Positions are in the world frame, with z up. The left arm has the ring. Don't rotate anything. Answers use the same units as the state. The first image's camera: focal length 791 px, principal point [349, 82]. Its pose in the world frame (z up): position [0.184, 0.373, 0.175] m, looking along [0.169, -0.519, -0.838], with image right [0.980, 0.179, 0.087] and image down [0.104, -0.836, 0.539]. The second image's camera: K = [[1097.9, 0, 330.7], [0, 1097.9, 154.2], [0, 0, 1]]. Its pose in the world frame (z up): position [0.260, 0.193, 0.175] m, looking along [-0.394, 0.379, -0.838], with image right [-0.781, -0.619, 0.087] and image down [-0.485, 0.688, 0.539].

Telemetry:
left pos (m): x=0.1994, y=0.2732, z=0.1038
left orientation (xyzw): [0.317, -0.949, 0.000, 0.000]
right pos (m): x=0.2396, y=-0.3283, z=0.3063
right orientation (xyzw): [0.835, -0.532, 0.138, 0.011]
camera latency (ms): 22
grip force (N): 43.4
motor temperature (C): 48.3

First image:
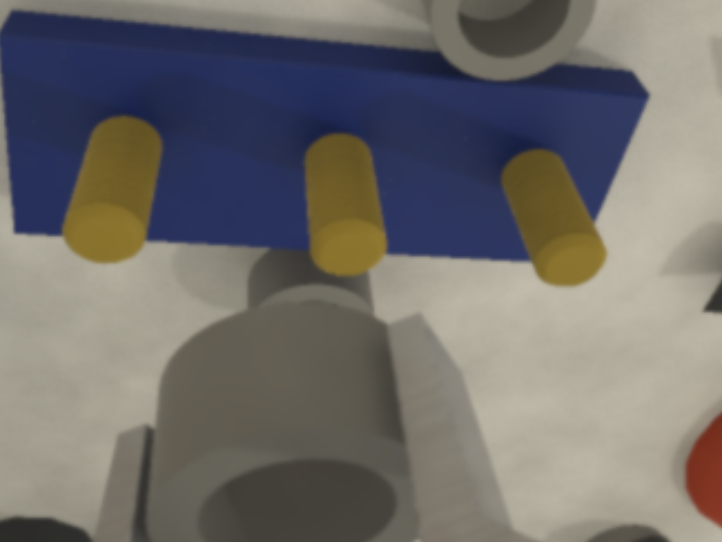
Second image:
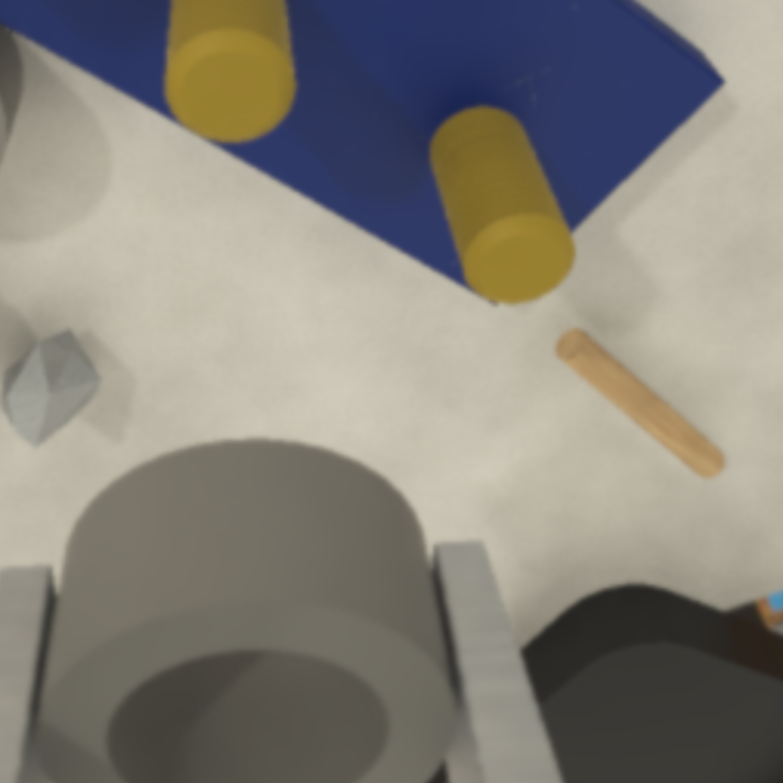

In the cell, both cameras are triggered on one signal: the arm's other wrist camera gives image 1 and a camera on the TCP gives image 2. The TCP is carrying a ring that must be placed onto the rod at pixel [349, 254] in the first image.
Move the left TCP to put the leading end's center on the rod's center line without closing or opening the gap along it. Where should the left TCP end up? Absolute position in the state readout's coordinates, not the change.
x=0.2170, y=0.2508, z=0.1038
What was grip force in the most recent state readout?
43.4 N
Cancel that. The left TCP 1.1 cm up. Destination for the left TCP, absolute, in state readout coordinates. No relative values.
x=0.1994, y=0.2732, z=0.1148
